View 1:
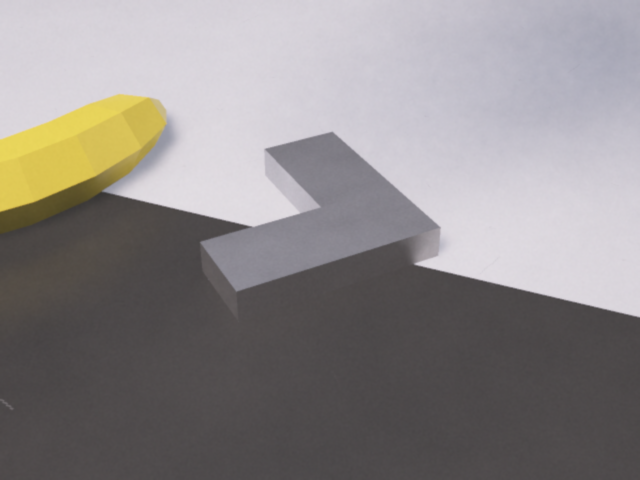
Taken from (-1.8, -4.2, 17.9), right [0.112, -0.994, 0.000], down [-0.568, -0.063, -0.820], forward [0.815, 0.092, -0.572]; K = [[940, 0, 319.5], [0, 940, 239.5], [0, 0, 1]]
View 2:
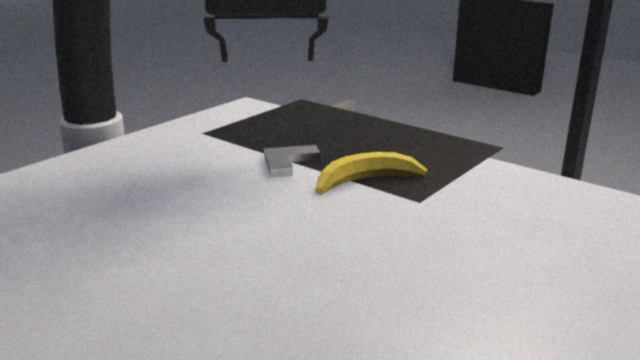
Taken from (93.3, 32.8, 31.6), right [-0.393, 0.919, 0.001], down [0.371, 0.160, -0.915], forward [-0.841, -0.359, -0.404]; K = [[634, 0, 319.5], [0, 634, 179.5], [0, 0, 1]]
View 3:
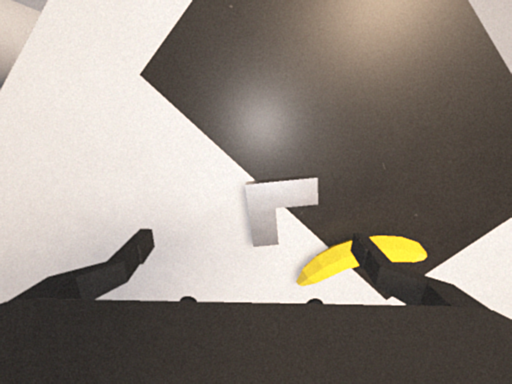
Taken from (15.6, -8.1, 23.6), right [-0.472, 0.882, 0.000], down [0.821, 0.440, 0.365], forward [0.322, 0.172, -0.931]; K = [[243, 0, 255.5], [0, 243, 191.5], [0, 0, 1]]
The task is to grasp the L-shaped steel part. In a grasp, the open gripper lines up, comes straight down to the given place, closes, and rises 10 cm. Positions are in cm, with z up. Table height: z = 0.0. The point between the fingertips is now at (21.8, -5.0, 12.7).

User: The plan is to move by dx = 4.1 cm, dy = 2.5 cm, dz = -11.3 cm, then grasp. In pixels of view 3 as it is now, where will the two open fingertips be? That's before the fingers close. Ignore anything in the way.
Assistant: (206, 219) and (307, 221)

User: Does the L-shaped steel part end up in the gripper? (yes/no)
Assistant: no
